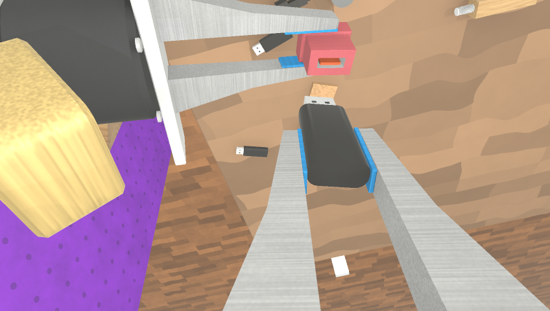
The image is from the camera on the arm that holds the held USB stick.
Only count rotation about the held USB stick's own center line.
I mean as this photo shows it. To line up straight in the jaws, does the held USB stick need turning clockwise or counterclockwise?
Counterclockwise
